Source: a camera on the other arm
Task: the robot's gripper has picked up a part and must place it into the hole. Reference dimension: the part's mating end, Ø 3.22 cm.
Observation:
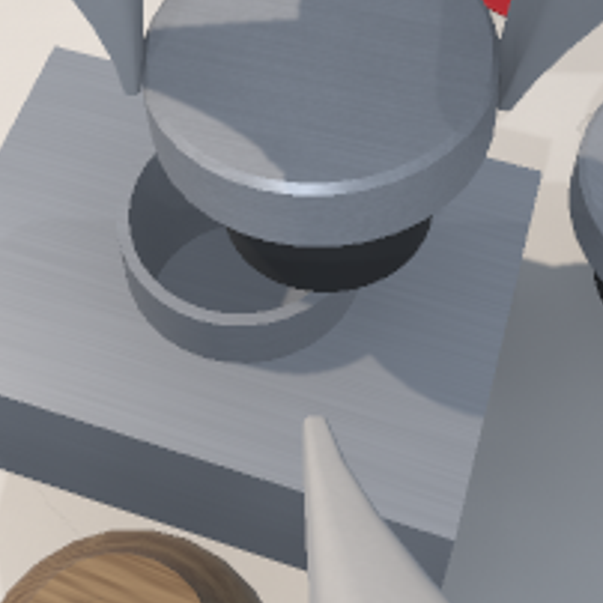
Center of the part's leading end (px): [327, 202]
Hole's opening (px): [241, 210]
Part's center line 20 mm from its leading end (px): [322, 111]
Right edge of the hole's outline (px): [355, 208]
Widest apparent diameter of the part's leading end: 210 px
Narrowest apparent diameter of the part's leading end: 170 px
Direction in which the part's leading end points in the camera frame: [0.07, 0.69, 0.72]
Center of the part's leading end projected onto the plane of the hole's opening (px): [327, 214]
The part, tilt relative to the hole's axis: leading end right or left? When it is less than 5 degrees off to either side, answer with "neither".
neither
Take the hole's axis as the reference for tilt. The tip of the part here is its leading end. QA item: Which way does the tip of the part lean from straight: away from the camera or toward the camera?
The tip leans 5° toward the camera.
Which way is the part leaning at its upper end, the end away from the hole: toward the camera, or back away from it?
Back away from it
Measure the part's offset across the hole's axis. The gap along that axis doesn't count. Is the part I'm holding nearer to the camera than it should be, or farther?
It's nearer than it should be.
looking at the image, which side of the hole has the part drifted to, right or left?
right
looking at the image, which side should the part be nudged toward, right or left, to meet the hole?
left
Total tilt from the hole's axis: 6 degrees
